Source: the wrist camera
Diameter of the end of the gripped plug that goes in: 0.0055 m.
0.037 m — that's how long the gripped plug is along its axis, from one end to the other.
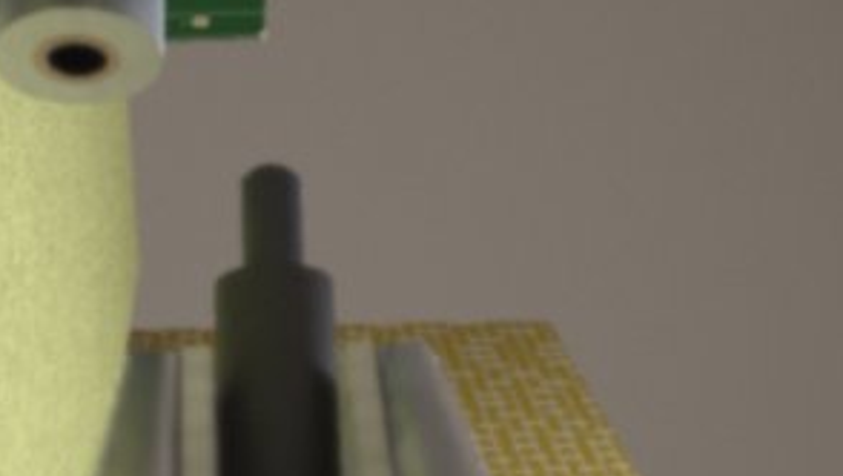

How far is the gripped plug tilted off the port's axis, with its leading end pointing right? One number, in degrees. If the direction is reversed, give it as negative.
1

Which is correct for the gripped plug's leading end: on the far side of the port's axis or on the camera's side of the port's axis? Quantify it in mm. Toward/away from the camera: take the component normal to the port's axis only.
4.1 mm to the far side

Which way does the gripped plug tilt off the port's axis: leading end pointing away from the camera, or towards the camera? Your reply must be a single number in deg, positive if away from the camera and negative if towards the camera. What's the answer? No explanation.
0

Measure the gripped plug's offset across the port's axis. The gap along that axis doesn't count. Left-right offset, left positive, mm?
-17.6 mm
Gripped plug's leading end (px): [270, 173]
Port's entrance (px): [76, 59]
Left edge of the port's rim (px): [45, 60]
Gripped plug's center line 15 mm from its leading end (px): [275, 328]
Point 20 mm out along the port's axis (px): [67, 258]
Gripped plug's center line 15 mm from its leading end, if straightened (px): [276, 328]
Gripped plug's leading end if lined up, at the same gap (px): [71, 153]
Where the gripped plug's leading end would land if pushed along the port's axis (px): [265, 82]
